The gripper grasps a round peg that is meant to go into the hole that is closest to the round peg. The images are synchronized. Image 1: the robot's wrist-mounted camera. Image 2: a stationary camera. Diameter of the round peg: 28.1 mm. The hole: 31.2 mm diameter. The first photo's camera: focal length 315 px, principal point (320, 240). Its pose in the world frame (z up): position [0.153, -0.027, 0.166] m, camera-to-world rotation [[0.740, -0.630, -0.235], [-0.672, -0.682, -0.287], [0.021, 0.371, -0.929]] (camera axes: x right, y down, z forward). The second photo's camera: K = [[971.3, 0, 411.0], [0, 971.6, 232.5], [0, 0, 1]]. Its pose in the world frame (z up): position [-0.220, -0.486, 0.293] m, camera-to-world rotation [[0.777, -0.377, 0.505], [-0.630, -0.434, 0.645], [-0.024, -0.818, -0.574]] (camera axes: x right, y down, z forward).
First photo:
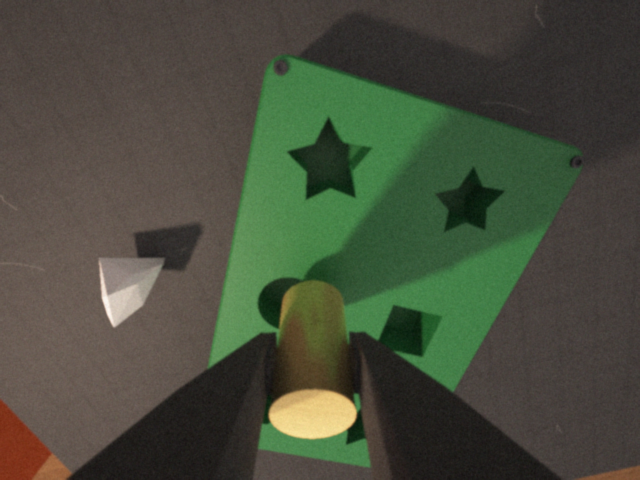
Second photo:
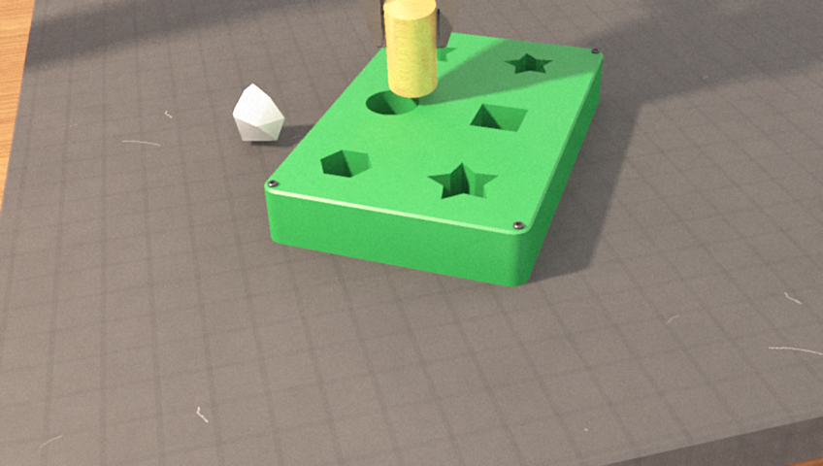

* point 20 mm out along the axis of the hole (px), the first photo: (285, 330)
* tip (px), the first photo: (313, 304)
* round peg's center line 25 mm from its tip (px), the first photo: (312, 348)
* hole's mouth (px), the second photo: (392, 102)
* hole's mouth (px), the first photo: (289, 305)
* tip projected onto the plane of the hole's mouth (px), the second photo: (413, 97)

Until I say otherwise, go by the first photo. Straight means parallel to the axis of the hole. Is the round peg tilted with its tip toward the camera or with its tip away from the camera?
It's tilted 10° with its tip toward the camera.

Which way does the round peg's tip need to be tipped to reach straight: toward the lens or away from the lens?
Away from the lens, by 10°.
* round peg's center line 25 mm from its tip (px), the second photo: (411, 46)
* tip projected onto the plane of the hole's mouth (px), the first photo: (313, 293)
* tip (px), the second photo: (413, 82)
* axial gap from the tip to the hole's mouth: 9 mm

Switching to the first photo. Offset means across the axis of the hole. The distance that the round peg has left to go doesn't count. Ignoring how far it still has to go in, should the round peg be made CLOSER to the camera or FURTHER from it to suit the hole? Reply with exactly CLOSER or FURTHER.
FURTHER

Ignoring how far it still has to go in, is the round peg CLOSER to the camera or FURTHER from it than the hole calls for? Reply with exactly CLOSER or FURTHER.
CLOSER

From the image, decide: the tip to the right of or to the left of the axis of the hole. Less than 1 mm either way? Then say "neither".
right

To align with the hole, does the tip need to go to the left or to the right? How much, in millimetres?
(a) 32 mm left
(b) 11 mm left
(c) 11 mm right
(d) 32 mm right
b
